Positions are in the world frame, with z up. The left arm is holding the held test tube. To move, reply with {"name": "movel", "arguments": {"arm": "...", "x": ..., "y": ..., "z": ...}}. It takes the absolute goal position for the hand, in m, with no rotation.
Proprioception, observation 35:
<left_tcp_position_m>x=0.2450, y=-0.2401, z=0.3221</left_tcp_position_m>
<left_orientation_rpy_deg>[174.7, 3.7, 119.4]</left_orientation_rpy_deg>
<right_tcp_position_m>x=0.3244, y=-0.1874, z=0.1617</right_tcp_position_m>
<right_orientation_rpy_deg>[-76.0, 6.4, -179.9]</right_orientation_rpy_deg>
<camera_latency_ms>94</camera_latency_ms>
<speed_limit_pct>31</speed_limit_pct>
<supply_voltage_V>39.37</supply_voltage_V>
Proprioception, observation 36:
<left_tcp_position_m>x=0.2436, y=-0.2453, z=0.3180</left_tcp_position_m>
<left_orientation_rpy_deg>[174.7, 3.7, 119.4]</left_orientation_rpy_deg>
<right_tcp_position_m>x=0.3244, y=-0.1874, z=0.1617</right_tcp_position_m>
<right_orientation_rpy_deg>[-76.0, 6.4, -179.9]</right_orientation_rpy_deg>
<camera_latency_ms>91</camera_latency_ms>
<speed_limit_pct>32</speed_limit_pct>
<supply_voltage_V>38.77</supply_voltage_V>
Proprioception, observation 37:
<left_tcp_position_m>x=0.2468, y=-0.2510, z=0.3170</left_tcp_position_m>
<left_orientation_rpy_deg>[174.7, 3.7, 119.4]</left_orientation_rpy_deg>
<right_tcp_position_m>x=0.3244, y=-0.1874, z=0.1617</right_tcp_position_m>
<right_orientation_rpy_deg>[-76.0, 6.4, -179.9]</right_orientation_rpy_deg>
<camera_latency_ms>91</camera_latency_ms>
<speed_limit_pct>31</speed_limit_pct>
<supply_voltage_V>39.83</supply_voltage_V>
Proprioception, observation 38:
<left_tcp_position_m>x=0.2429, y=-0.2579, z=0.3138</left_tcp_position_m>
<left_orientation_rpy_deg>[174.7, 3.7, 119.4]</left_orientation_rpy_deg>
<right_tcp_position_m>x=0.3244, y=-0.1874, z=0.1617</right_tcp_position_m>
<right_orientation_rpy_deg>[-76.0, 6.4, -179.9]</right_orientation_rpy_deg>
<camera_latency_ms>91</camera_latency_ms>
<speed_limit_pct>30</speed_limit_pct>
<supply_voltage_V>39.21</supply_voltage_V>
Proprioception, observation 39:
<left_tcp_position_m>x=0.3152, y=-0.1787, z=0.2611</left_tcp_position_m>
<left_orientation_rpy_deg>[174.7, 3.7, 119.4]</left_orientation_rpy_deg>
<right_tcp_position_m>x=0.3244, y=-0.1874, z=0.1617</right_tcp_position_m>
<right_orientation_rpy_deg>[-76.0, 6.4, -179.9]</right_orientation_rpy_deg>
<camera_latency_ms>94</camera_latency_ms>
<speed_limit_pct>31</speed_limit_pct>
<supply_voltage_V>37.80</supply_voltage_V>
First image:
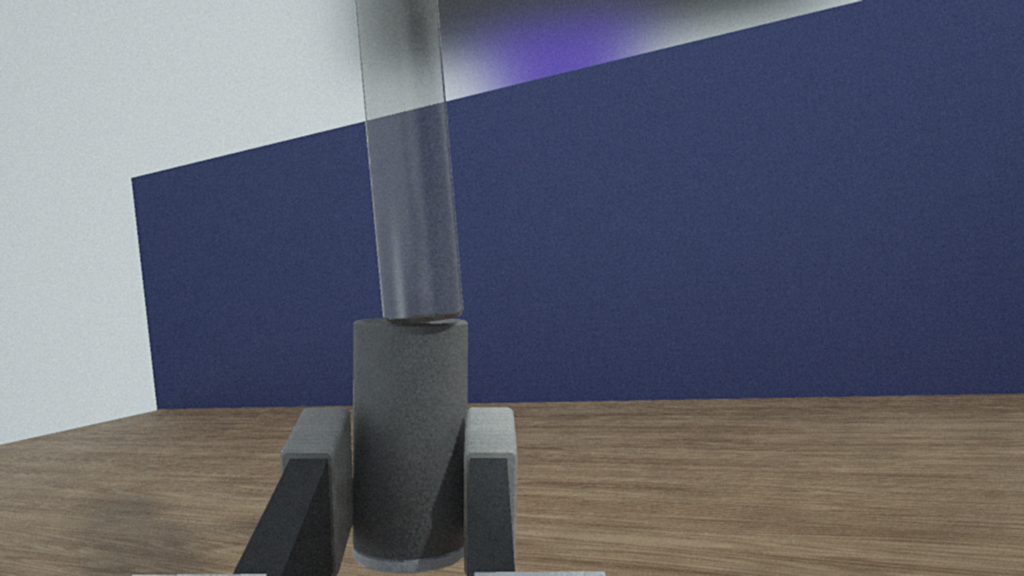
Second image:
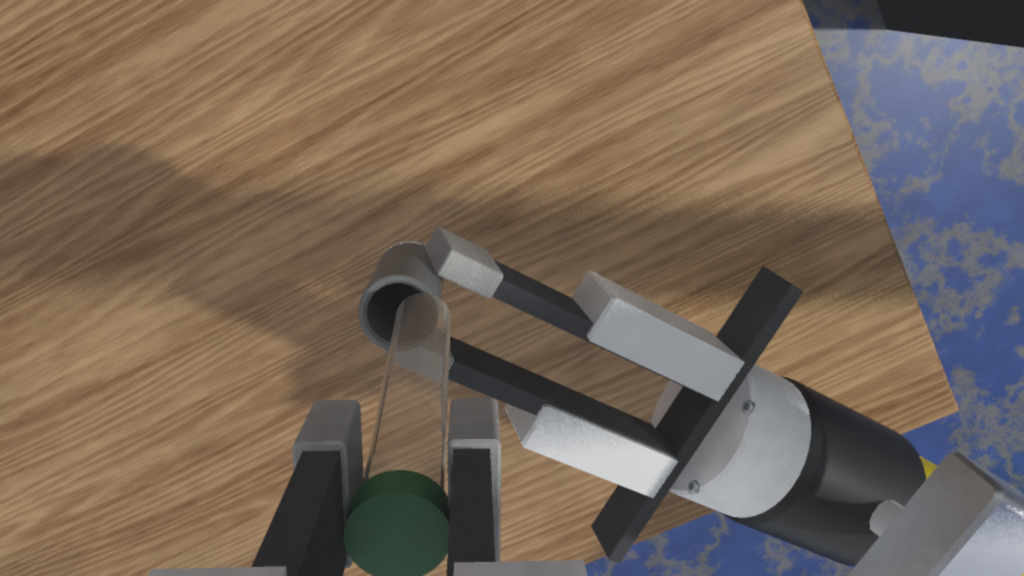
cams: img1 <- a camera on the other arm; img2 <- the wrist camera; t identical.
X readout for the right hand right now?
0.3244 m

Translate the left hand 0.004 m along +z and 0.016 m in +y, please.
{"name": "movel", "arguments": {"arm": "left", "x": 0.3152, "y": -0.1627, "z": 0.2651}}
